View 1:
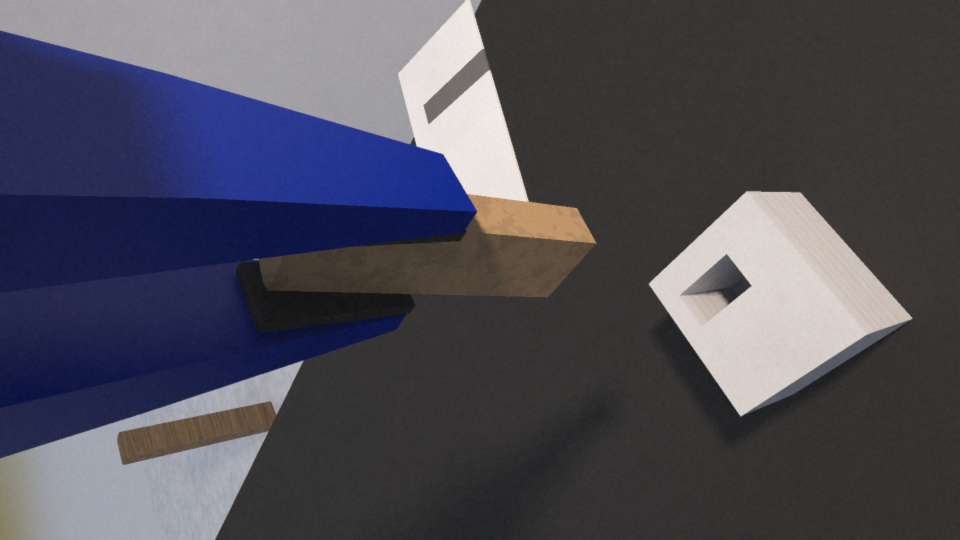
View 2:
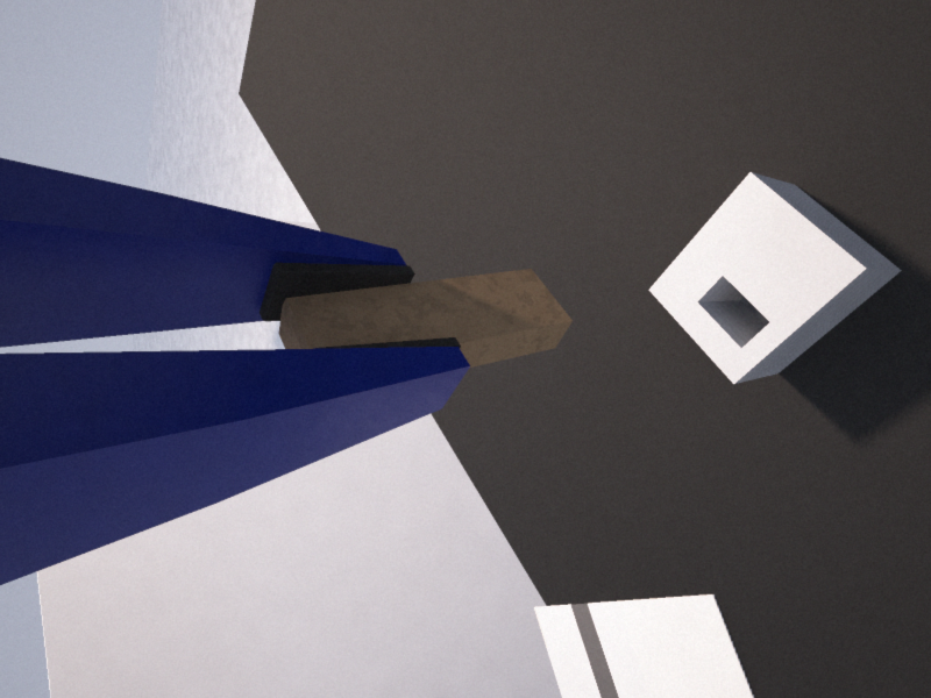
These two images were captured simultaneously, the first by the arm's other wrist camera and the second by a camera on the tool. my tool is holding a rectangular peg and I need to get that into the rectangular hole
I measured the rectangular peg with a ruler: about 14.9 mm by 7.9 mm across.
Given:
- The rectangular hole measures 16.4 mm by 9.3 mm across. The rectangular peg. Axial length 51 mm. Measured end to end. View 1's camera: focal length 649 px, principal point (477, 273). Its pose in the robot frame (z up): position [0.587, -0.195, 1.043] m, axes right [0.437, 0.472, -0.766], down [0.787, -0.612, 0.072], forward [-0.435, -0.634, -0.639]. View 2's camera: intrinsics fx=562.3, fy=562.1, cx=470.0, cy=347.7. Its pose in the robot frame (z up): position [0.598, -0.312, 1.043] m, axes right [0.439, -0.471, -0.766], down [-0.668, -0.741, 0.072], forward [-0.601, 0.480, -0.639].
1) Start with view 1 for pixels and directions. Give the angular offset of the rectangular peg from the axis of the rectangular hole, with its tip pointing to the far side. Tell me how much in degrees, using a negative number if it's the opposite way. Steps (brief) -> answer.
Tip at (565, 254)
20 mm back along its center line: (470, 246)
If it were straight, that would be at (478, 260)
The difference has a component of 6.4 px to the far side
At about 4.09 px/mm, that's 6.4 / 4.09 = 1.6 mm
Its back end leans asin(1.6 / 20) = 5° that way, so its tip points to the near side
Answer: -5
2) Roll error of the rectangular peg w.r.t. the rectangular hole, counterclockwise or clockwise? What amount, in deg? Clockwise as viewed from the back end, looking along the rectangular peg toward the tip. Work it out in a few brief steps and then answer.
Across its tip, its midline runs from (558, 240) to (572, 268)
Matched to the rectangular hole, that would run from (558, 240) to (572, 268)
So it's rolled about 0°
Answer: 0°
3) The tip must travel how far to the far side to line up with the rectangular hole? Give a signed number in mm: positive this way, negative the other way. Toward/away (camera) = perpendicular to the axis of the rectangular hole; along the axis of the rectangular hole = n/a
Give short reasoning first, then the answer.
View 1: tip at (565, 254), rectangular hole at (713, 291)
View 2: tip at (546, 307), rectangular hole at (732, 311)
Let g be the gap along the axis, d the offset away from view 1's camera, and s the offset downward in view 1
s ≈ -11.0 mm
In view 1 it looks 22.9 mm out along the axis: 0.51 g + 0.86 d + 0.06 s = 22.9
In view 2 it looks -3.3 mm across the axis (down is positive): 0.99 d - 0.16 s = -3.3
Solving: g = 54.8 mm, d = -5.1 mm
Answer: 5.1
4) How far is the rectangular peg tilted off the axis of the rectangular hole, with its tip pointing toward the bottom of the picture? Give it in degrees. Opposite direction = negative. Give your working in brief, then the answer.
Tip at (565, 254)
20 mm back along its center line: (470, 246)
If it were straight, that would be at (478, 260)
The difference has a component of 15.3 px toward the top of the picture
At about 6.37 px/mm, that's 15.3 / 6.37 = 2.4 mm
Its back end leans asin(2.4 / 20) = 7° that way, so its tip points toward the bottom of the picture
Answer: 7
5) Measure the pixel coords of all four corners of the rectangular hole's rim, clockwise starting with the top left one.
(679, 295), (726, 253), (751, 285), (701, 326)
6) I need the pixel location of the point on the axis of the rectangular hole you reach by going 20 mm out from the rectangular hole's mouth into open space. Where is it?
(664, 299)
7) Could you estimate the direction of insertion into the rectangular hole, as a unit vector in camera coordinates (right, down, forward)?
[0.77, -0.07, 0.64]
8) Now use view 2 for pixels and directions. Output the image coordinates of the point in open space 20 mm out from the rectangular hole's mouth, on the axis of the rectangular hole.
(690, 314)
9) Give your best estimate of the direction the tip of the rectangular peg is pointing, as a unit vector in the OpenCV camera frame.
[0.82, -0.17, 0.55]
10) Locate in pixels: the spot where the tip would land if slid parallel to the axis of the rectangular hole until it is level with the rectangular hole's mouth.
(687, 302)
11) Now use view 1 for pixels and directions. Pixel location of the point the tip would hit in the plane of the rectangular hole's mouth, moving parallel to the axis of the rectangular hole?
(727, 241)
